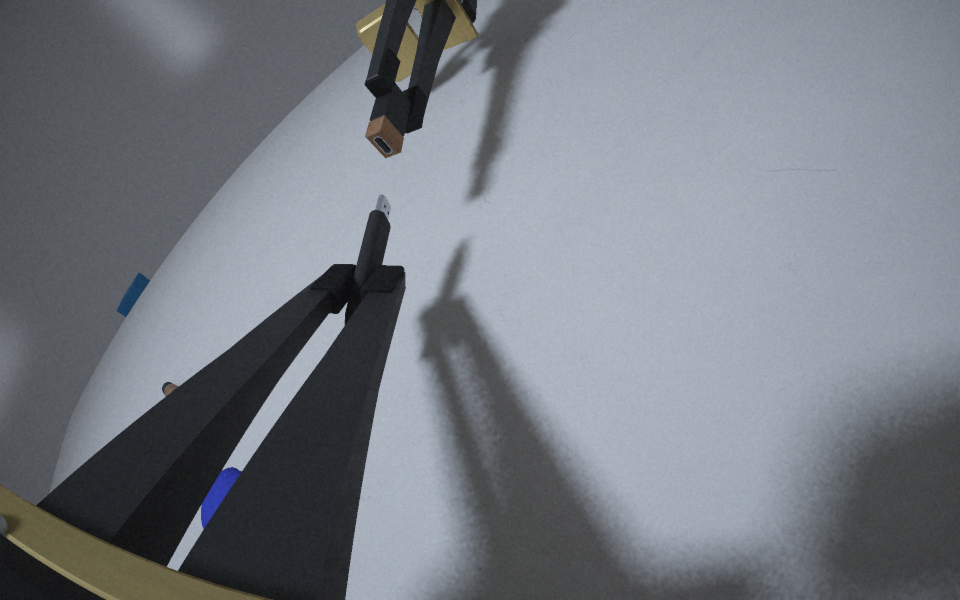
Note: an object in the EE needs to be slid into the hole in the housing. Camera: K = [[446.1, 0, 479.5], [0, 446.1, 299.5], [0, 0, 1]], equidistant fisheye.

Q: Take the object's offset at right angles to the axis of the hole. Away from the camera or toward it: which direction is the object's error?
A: Away from the camera.
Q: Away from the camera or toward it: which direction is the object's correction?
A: Toward the camera.
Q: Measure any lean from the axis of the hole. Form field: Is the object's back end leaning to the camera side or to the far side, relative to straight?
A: The back end leans 4° to the far side.
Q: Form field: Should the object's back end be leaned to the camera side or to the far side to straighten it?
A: The back end should be leaned 4° to the camera side.
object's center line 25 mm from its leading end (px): (368, 268)
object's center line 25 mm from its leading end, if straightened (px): (374, 266)
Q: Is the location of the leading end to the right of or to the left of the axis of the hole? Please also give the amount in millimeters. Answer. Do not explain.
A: right, 4.6 mm
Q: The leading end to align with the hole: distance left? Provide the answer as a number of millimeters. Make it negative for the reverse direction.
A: 4.6
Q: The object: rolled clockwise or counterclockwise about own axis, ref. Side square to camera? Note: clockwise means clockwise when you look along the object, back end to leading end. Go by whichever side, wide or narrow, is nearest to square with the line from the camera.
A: counterclockwise
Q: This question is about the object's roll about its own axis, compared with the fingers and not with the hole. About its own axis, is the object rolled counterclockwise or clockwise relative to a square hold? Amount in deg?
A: counterclockwise, 7°
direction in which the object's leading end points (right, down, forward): [0.10, -0.91, 0.39]
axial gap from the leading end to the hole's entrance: 21.3 mm
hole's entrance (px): (383, 145)
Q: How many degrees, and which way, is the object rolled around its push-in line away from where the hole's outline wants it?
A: 19° clockwise.
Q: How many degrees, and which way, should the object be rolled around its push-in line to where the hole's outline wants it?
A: 19° counterclockwise.
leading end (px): (385, 201)
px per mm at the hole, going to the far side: 2.0
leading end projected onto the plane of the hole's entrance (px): (393, 155)
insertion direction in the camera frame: [0.02, -0.90, 0.44]
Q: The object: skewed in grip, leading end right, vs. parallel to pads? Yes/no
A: yes
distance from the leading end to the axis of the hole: 6.2 mm
